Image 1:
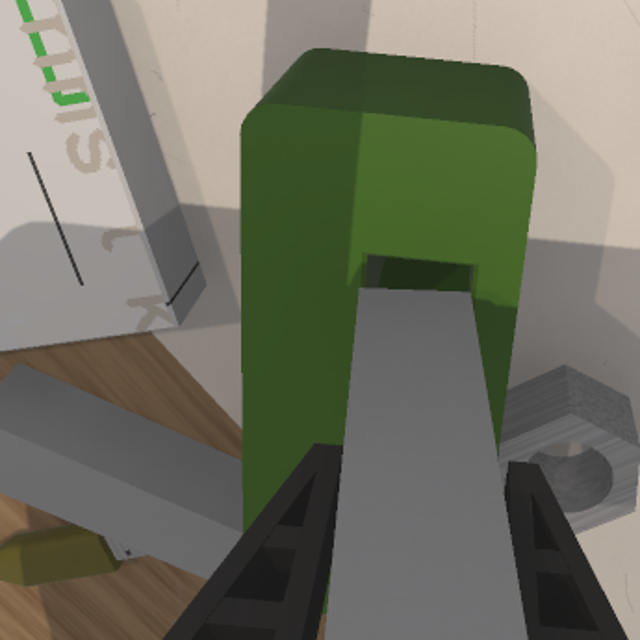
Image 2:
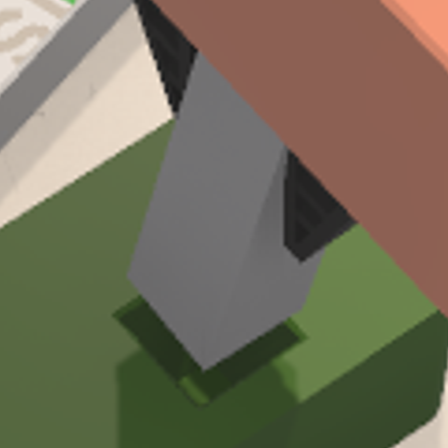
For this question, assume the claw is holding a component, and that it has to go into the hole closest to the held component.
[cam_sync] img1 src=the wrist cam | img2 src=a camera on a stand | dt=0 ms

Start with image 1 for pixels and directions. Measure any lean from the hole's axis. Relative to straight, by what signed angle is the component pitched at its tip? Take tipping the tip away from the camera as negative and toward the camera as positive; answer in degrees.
-4°
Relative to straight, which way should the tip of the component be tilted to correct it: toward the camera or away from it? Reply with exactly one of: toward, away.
toward
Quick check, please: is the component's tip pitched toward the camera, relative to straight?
No
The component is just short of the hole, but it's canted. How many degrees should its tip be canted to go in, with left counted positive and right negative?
-7°
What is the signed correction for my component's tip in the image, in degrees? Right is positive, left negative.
7°
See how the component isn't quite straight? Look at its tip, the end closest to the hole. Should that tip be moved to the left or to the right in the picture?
Right
